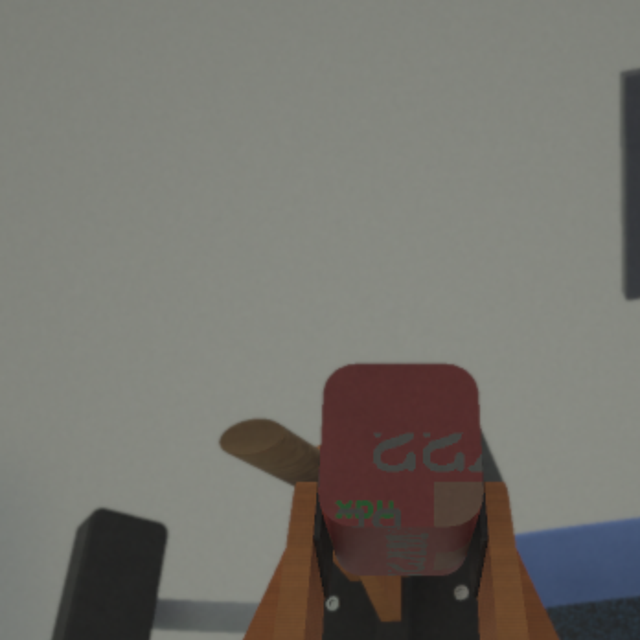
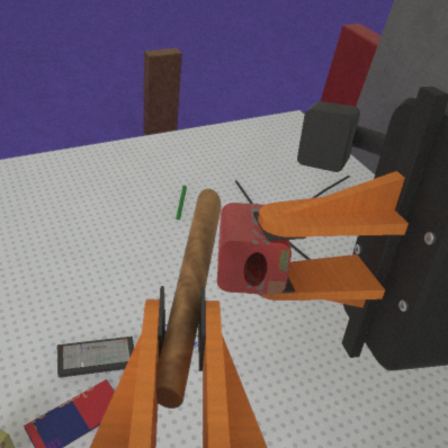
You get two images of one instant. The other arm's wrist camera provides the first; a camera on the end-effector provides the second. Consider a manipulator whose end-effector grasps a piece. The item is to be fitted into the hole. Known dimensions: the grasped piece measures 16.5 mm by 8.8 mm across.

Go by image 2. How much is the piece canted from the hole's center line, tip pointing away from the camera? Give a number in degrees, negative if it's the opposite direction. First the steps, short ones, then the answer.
If it were straight, the piece would be seen about 28° from end-on
It's seen about 47° from end-on
Its tail end leans 47 - 28 = 19° away from the camera, so its tip points toward the camera
So: -19

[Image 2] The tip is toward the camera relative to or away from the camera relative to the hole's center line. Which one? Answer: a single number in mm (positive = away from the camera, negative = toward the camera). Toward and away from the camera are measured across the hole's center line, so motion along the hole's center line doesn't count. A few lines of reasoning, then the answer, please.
Image 2: tip at (209, 204), hole at (255, 269)
Image 1: tip at (250, 436), hole at (400, 510)
Let g be the gap along the axis, d the offset away from image 2's camera, and s the offset to the right in image 2
s ≈ -17.3 mm
In image 2 it looks -23.9 mm out along the axis: 0.58 g + 0.81 d + 0.06 s = -23.9
In image 1 it looks -33.4 mm across the axis (right is positive): 1.0 d - 0.09 s = -33.4
Solving: g = 9.4 mm, d = -35.0 mm
So: -35.0

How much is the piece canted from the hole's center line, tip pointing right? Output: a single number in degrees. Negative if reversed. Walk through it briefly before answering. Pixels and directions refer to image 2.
Tip at (209, 204)
50 mm back along its center line: (182, 328)
If it were straight, that would be at (201, 293)
The difference has a component of 23.3 px left
At about 3.56 px/mm, that's 23.3 / 3.56 = 6.5 mm
Its tail end leans asin(6.5 / 50) = 7° that way, so its tip points right
So: 7

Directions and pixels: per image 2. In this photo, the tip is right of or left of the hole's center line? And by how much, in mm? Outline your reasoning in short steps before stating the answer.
Tip at (209, 204), hole at (255, 269)
Gap along the axis ≈ 9.4 mm
Pushed straight in, it lands at (210, 192)
Its miss has a component of 44.9 px left
Scale that way ≈ 2.6 px/mm
Offset = 44.9 / 2.6 = 17.3 mm
So: Left, 17.3 mm

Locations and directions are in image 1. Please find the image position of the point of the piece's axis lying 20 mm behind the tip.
(291, 460)

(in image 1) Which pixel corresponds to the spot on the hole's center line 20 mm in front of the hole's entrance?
(400, 538)

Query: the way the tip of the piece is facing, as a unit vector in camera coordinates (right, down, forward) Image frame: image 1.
[-0.33, -0.27, -0.91]

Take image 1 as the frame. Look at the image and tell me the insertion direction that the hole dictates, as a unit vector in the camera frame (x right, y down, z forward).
[0.00, -0.39, -0.92]

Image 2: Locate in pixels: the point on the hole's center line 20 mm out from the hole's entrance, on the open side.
(257, 300)

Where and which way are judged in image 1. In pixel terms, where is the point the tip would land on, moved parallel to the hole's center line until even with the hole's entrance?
(242, 418)
